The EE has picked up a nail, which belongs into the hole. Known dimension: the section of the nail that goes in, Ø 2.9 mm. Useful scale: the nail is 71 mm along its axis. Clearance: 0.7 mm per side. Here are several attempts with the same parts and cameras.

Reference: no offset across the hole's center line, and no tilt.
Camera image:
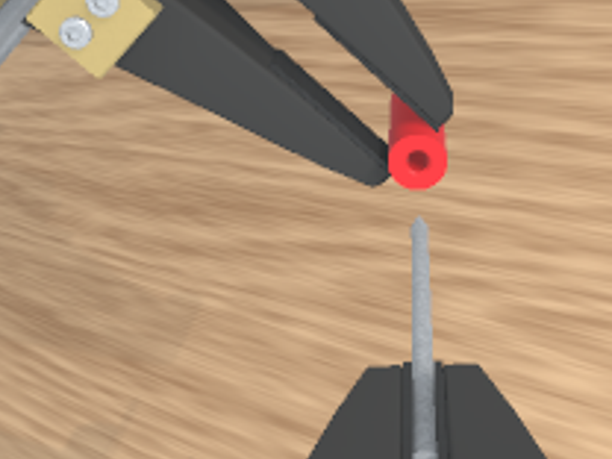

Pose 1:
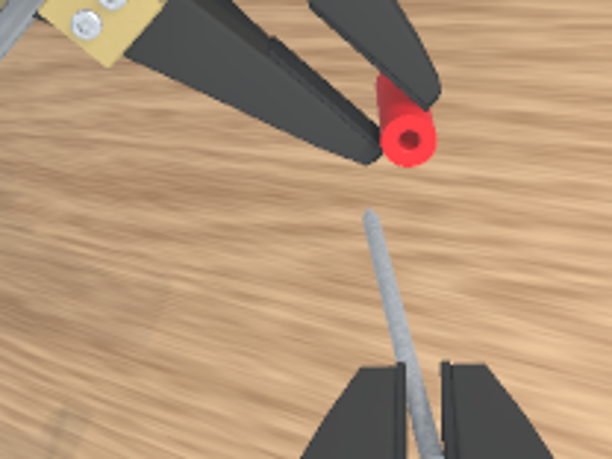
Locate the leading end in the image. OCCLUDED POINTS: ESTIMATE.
(367, 208)
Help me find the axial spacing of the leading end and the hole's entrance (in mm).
39.9

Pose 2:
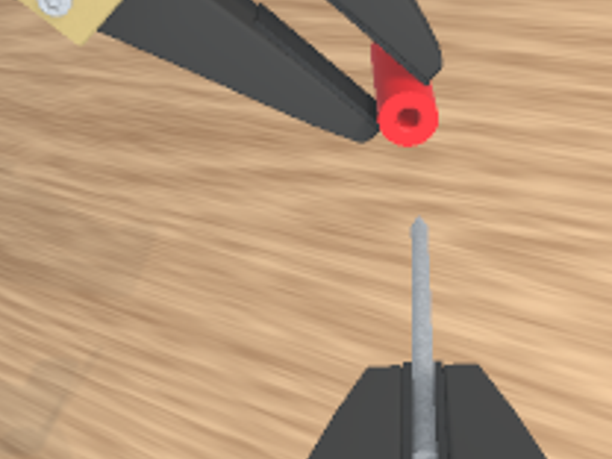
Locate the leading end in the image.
(419, 217)
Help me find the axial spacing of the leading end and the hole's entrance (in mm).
27.2
